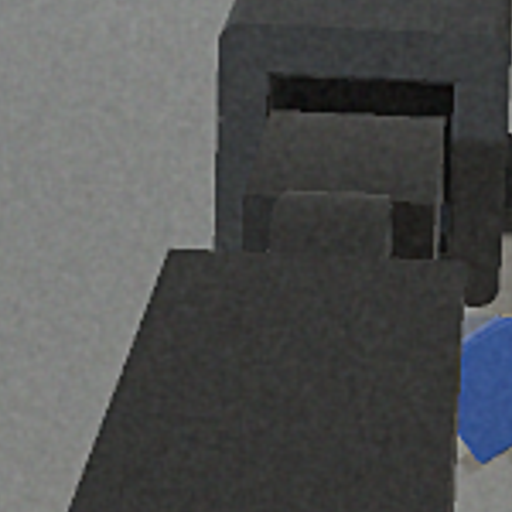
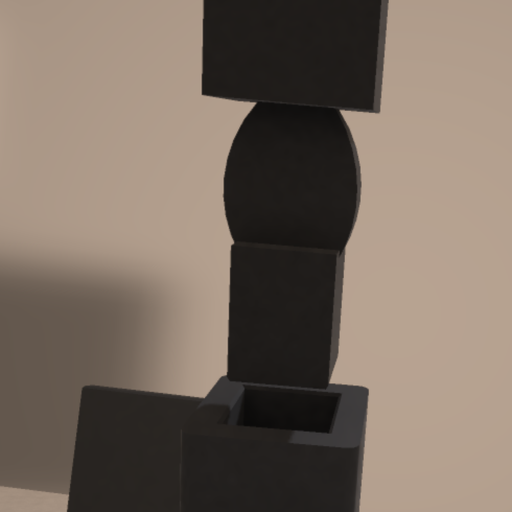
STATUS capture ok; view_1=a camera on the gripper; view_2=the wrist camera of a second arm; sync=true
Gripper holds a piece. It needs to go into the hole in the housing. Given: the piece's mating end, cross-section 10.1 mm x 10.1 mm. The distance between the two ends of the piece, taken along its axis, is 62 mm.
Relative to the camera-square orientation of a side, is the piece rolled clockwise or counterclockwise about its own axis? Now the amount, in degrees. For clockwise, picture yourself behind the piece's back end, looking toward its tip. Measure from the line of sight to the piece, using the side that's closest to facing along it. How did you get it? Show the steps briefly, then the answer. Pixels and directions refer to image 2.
Across its tip, its midline runs from (240, 366) to (330, 373)
Square to the camera, that would run from (239, 368) to (331, 371)
So it's rolled about 9° clockwise
=> Clockwise, 9°
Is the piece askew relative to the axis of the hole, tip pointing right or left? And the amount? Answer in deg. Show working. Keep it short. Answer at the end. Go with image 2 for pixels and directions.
Tip at (285, 370)
30 mm back along its center line: (300, 73)
If it were straight, that would be at (300, 73)
The difference has a component of 0.0 px right
At about 10.54 px/mm, that's 0.0 / 10.54 = 0.0 mm
Its back end leans asin(0.0 / 30) = 0° that way
=> 0°
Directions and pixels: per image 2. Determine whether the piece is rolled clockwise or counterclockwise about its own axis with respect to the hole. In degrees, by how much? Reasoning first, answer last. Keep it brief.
Across its tip, its midline runs from (240, 366) to (330, 373)
Matched to the hole, that would run from (240, 366) to (330, 373)
So it's rolled about 0°
=> 0°
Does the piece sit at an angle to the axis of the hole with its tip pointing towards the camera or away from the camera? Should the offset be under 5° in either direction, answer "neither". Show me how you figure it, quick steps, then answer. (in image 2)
If it were straight, the piece would be seen about 71° from end-on
It's seen about 71° from end-on
Its back end leans 71 - 71 = 0°
=> neither
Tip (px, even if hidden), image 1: (355, 192)
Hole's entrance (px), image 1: (360, 167)
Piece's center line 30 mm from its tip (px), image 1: (307, 431)
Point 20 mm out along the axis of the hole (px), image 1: (333, 304)
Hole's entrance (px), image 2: (283, 407)
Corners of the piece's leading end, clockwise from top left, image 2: (250, 352), (335, 360), (325, 389), (229, 381)
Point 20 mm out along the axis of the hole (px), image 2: (293, 221)
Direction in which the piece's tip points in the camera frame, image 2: [-0.08, 0.97, 0.24]
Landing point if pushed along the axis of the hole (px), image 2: (283, 407)
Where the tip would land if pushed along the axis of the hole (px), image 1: (360, 167)
